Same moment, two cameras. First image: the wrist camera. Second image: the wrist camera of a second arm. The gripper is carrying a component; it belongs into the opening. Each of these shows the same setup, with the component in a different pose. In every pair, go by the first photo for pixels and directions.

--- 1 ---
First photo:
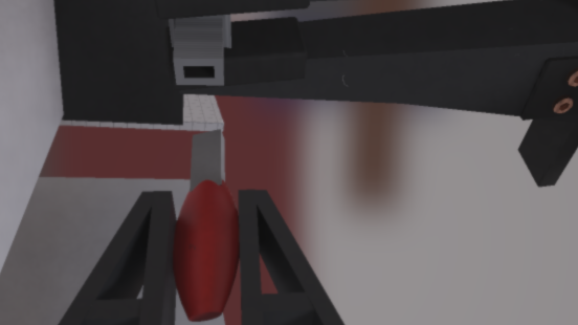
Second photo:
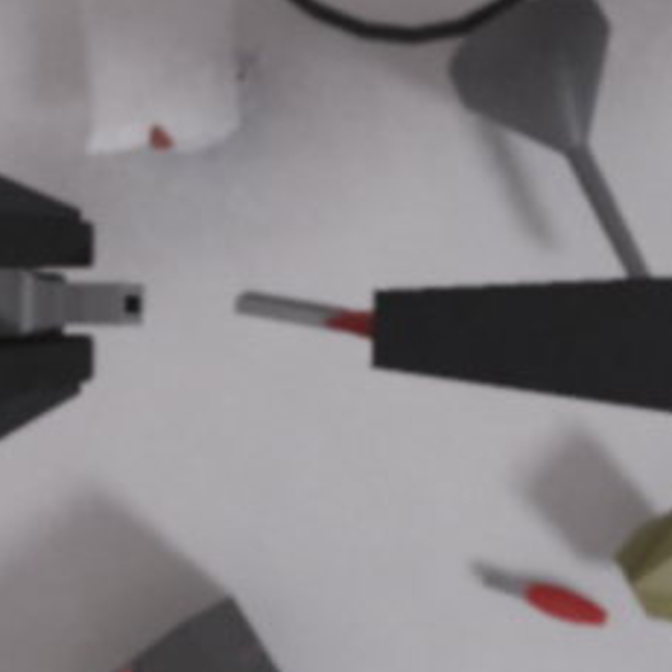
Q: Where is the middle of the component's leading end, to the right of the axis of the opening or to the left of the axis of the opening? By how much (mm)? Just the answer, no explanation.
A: Right, 2 mm
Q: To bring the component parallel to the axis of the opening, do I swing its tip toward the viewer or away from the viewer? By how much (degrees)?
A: Toward, 9°
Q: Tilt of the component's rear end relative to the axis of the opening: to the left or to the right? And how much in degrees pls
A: 0°
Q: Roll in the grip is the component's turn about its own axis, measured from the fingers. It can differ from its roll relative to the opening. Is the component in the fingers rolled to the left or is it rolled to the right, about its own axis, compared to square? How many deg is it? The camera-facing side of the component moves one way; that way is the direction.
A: Left, 15°
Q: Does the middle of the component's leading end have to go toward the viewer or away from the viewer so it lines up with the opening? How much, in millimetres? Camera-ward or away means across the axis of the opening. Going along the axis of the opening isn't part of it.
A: 0 mm
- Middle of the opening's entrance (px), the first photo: (199, 72)
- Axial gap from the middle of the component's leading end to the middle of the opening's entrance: 15 mm

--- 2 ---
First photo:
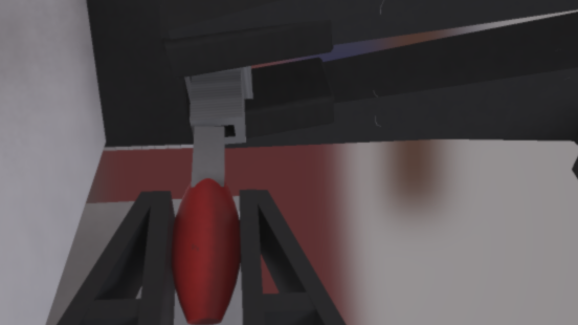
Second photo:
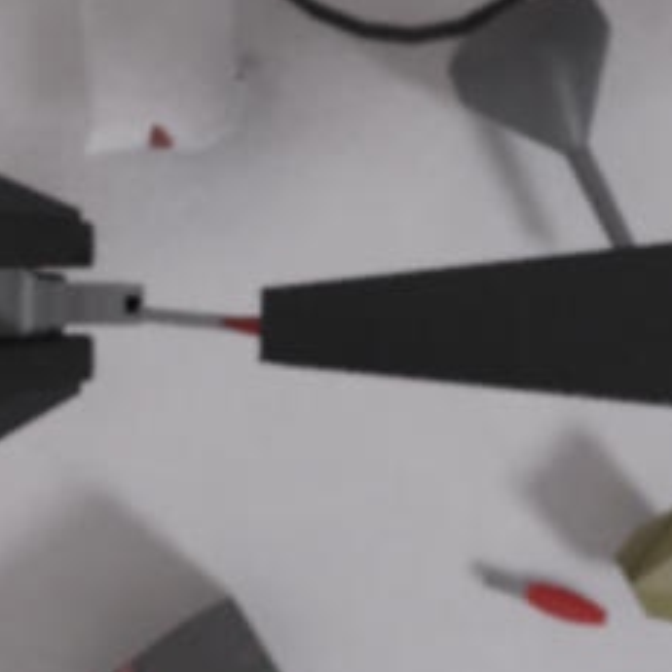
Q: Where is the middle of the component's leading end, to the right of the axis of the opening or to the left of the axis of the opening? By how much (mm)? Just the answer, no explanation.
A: Left, 1 mm
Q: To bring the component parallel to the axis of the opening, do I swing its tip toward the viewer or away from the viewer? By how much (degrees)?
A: Toward, 4°
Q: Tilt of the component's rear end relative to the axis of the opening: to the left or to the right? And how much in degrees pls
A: Left, 1°
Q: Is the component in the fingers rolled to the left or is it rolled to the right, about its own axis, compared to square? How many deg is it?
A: 0°
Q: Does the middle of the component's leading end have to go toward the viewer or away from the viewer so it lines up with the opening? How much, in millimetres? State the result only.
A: Away, 1 mm
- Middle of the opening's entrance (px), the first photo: (218, 131)
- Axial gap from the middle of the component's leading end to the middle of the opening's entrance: 1 mm

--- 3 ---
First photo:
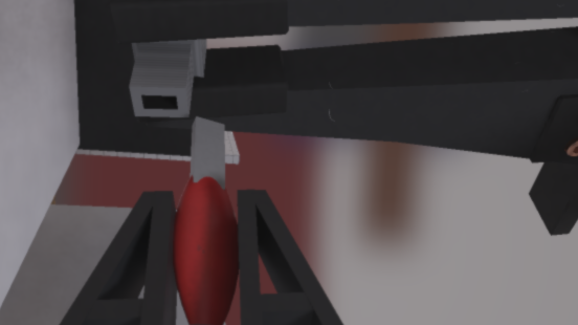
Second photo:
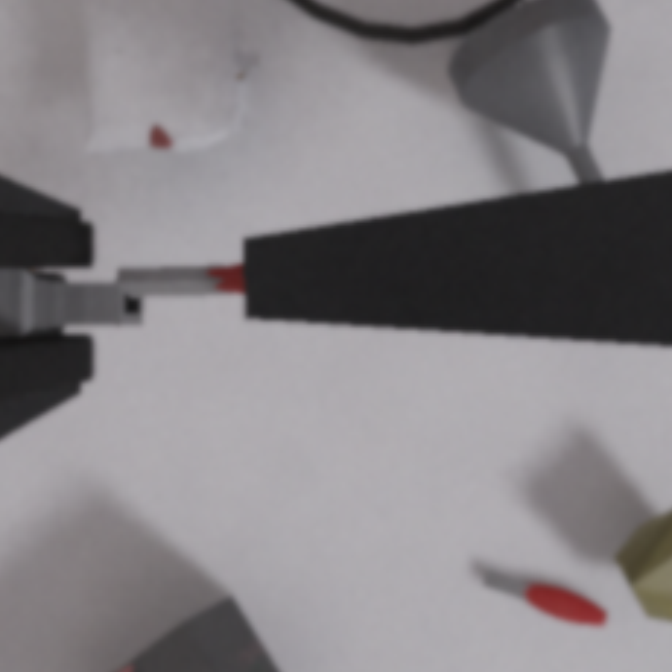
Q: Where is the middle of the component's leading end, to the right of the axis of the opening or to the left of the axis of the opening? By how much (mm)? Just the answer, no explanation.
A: Right, 8 mm
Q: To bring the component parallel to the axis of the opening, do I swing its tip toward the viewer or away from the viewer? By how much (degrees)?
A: Away, 1°
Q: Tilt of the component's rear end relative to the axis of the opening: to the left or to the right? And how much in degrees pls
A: Right, 3°
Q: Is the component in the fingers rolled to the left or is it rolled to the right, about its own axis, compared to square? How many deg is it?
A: Right, 21°
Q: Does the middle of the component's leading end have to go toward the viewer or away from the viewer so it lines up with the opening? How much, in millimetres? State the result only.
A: Toward, 1 mm
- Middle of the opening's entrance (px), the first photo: (159, 102)
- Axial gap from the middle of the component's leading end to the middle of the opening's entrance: 2 mm

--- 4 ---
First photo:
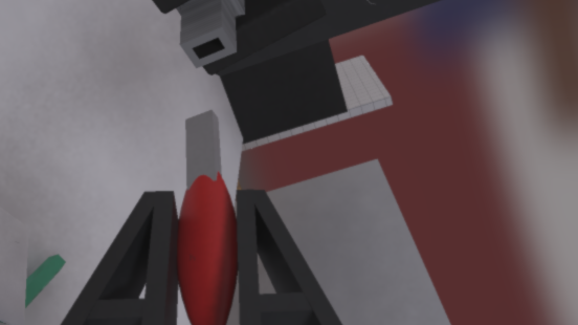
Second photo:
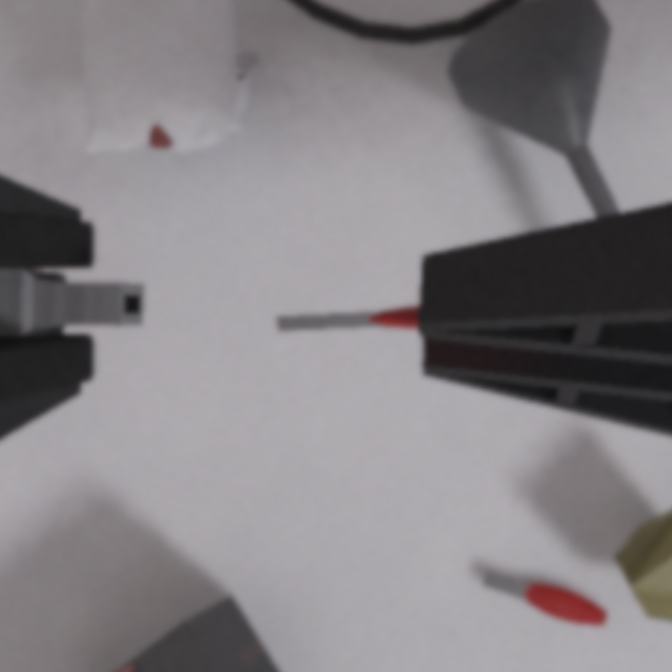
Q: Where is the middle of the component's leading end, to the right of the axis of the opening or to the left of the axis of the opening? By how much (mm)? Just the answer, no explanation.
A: Left, 1 mm
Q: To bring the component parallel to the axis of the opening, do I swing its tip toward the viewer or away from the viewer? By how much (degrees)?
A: Away, 3°
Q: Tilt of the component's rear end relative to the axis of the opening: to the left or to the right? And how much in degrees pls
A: Right, 2°
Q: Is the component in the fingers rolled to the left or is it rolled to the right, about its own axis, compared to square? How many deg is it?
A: Left, 25°
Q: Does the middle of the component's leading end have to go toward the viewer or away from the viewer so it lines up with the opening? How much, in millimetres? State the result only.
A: Away, 2 mm
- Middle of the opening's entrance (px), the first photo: (208, 48)
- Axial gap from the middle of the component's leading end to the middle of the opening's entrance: 20 mm

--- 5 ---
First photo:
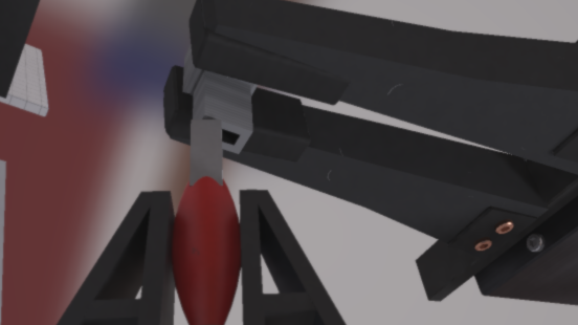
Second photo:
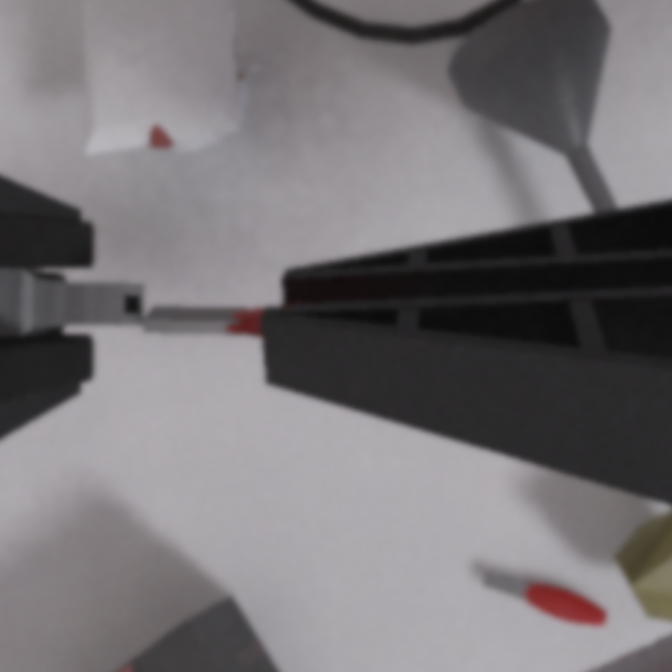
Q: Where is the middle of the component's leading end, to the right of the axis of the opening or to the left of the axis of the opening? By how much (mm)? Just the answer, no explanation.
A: Left, 3 mm
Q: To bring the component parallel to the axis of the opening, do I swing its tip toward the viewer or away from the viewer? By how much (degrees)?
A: 0°
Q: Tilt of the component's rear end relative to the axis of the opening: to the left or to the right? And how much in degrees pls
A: Right, 1°
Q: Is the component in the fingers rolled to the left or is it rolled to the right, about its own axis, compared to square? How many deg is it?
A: 0°
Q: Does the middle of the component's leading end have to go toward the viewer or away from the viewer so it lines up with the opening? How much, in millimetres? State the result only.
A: Away, 3 mm
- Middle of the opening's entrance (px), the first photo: (222, 135)
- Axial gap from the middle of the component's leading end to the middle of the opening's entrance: 1 mm

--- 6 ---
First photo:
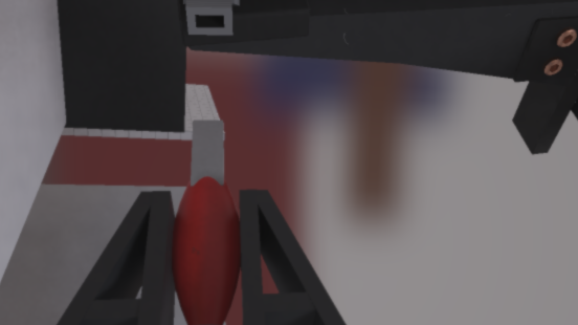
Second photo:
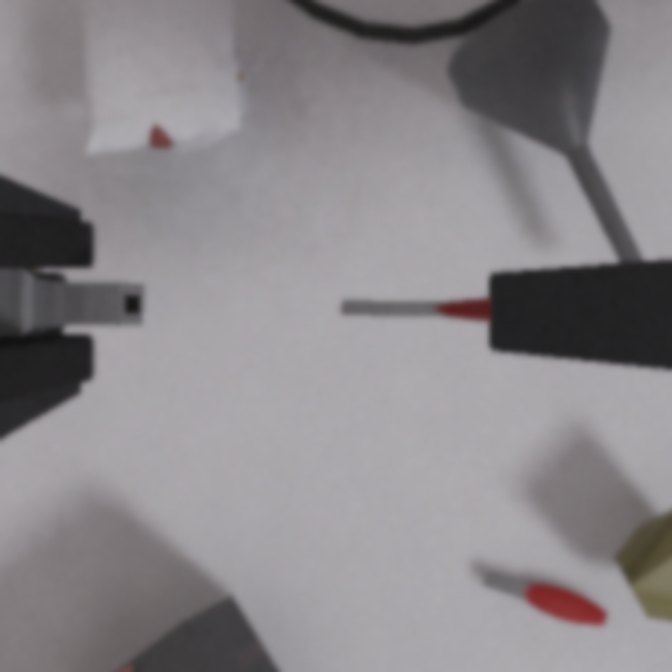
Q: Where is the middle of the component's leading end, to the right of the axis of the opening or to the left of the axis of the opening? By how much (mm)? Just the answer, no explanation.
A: 0 mm
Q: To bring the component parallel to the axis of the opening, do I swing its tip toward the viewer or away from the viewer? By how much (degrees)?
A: 0°
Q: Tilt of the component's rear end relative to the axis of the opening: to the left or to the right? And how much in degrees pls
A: 0°
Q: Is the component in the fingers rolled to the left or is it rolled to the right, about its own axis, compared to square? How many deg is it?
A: 0°
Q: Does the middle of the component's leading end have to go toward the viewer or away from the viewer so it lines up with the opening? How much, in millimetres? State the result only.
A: 0 mm
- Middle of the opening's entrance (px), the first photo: (209, 21)
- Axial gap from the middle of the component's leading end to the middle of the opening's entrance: 28 mm
